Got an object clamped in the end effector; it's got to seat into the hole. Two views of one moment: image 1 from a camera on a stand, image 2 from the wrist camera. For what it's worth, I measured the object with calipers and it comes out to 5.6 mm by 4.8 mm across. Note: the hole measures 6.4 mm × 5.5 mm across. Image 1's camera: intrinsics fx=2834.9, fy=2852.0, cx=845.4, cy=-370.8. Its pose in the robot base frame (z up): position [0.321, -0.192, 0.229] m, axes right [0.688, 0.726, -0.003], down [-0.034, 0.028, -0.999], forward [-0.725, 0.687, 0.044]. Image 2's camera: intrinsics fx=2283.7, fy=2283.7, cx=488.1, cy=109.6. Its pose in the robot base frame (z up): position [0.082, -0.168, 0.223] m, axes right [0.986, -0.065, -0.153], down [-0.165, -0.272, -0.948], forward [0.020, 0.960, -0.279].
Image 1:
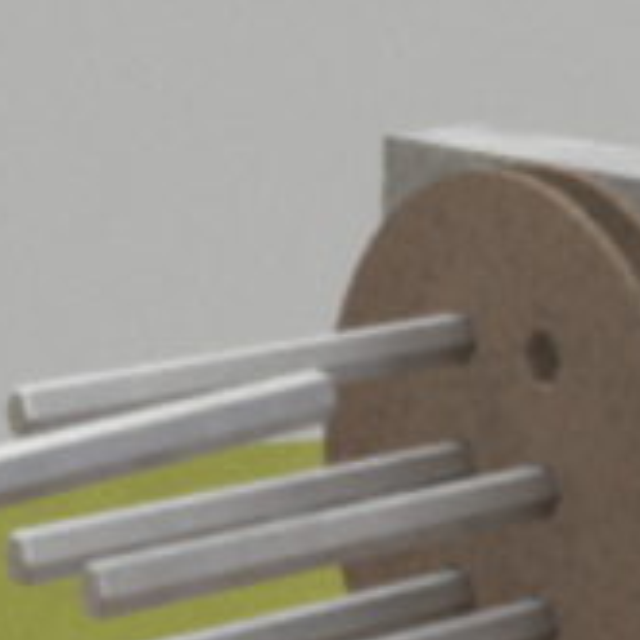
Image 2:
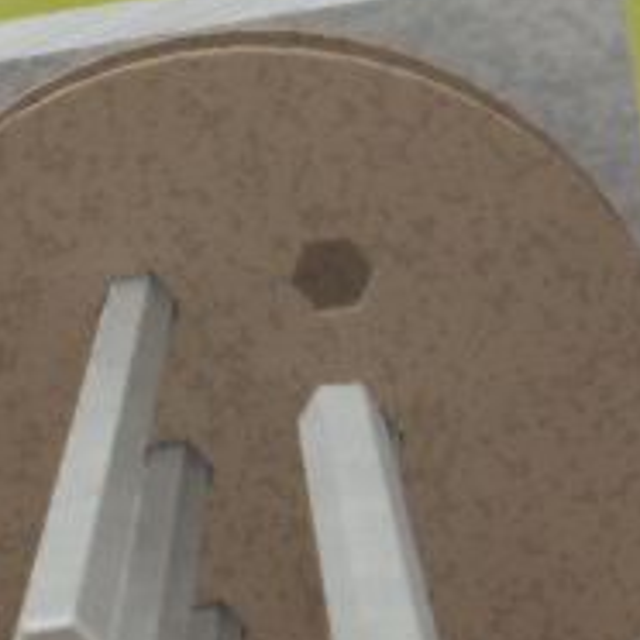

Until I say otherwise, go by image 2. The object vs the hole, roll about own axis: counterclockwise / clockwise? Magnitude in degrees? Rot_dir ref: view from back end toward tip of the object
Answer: Clockwise, 9°
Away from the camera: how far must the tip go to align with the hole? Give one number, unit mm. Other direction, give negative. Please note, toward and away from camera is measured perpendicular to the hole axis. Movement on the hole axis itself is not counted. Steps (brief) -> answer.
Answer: Image 2: tip at [340, 417], hole at [332, 276]
Image 1: tip at [323, 395], hole at [540, 357]
Let g be the gap along the axis, d the offset away from image 2's camera, and s the offset to the right in image 2
s ≈ 0.5 mm
In image 2 it looks 9.1 mm out along the axis: 0.34 g + 0.94 d = 9.1
In image 1 it looks 22.2 mm out along the axis: 0.8 g + 0.24 d - 0.54 s = 22.2
Solving: g = 28.2 mm, d = -0.5 mm
=> 0.5
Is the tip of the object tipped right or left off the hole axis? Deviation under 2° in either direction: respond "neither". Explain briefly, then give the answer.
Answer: Tip at [340, 417]
20 mm back along its center line: [370, 564]
If it were straight, that would be at [341, 559]
The difference has a component of 28.6 px right
At about 17.69 px/mm, that's 28.6 / 17.69 = 1.6 mm
Its back end leans asin(1.6 / 20) = 5° that way, so its tip points left
=> Left
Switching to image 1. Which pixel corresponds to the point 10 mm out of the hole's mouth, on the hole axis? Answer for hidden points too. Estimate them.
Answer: [465, 371]
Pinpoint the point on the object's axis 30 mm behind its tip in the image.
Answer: [64, 460]
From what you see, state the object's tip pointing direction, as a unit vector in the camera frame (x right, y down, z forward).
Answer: [0.67, 0.00, 0.74]
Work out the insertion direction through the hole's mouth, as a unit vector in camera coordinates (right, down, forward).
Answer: [0.73, 0.03, 0.69]
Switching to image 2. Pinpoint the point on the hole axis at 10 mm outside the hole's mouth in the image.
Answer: [332, 323]
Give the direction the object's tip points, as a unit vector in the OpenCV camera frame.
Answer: [-0.15, -0.29, 0.95]
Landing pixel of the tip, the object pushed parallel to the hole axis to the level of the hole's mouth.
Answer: [339, 270]
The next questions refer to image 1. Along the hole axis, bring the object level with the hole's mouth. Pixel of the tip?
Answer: [544, 354]
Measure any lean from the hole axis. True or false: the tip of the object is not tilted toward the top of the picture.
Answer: False
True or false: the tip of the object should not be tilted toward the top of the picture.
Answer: True
